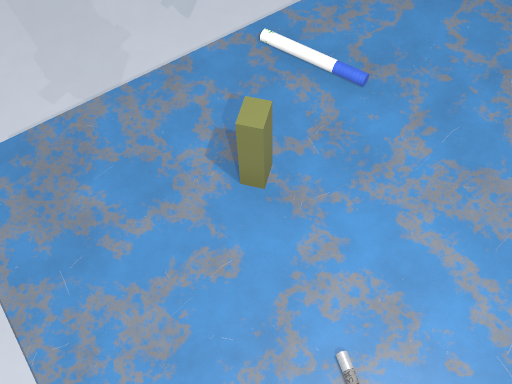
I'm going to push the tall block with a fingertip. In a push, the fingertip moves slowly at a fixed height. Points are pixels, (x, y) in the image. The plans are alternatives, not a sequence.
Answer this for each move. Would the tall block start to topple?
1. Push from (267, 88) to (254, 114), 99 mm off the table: Yes
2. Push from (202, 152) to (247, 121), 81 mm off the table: Yes
